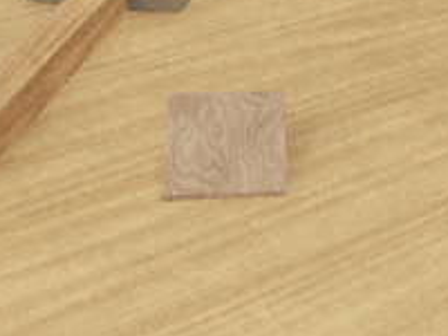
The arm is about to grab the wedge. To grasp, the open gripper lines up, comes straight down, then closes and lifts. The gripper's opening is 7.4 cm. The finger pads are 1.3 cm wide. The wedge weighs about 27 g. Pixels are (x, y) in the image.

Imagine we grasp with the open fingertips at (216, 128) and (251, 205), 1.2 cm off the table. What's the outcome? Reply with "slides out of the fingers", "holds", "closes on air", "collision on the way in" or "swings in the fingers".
collision on the way in
